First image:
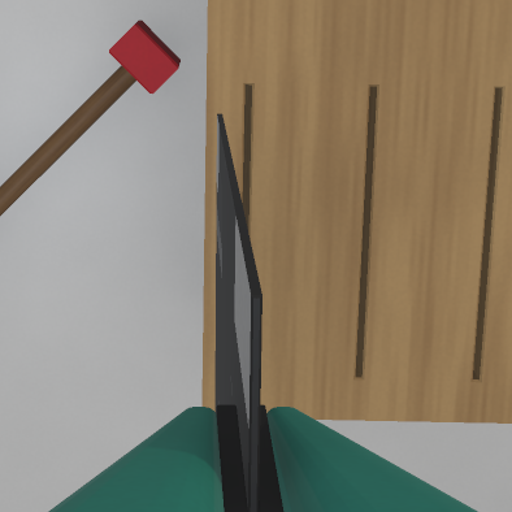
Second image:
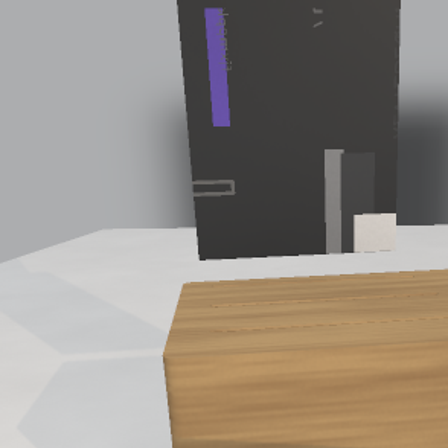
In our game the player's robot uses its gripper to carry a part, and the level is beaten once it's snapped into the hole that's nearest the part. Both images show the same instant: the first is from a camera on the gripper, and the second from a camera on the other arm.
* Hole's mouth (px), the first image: (245, 235)
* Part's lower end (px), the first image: (218, 266)
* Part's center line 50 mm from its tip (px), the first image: (231, 400)
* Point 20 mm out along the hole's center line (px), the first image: (250, 272)
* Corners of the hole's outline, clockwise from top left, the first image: (245, 91), (252, 91), (245, 370), (238, 370)
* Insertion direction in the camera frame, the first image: [0.02, -0.21, 0.98]
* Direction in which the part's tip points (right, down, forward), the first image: [0.00, -0.21, 0.98]
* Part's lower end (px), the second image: (298, 255)
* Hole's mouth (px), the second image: (315, 281)
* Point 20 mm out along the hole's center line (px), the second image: (313, 205)
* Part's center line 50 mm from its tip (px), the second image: (292, 53)
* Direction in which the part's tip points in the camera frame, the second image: [0.02, 0.94, 0.35]
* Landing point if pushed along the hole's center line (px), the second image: (299, 278)
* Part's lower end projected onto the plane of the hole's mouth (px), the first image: (218, 255)
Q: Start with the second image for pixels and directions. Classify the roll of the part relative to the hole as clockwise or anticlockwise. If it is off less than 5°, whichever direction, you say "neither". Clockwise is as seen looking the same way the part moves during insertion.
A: neither
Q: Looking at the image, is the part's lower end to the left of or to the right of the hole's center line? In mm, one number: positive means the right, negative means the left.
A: -4.3
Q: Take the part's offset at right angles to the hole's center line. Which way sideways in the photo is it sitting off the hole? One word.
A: left
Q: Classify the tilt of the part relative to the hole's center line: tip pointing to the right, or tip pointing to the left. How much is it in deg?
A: 0°
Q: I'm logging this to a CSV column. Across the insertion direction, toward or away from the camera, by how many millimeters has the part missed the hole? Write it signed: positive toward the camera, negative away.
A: -4.3
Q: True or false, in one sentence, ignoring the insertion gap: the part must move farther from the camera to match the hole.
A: False, it must not move farther from the camera.
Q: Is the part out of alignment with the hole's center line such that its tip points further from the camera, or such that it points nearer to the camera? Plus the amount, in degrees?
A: Further, 1°
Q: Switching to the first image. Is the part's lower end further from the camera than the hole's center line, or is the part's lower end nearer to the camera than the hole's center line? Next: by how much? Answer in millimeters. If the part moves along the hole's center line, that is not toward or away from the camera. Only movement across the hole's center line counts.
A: Further, 3.3 mm
